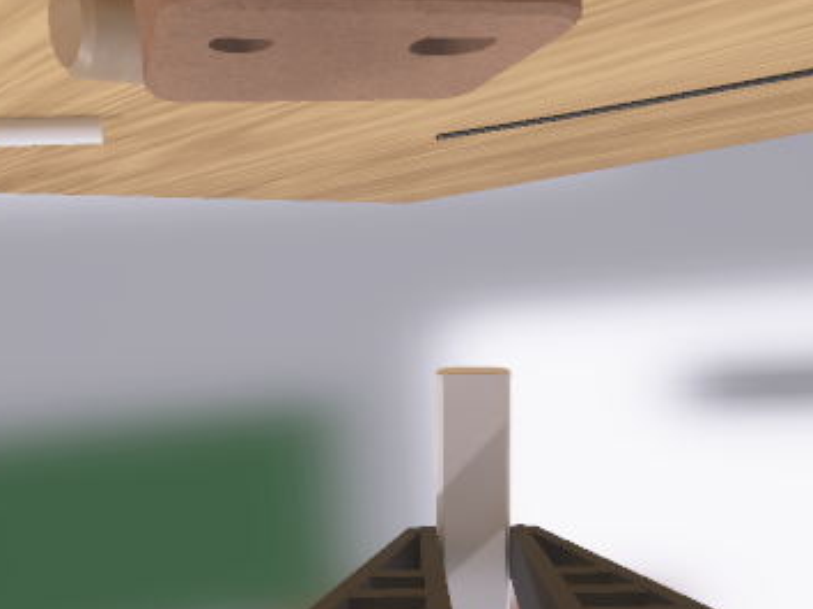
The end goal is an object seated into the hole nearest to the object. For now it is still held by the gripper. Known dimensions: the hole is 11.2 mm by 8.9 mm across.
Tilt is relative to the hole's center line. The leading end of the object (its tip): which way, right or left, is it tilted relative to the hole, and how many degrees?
Right, 3°
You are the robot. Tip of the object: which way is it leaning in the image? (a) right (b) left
a
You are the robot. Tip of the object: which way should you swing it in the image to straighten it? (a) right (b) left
b
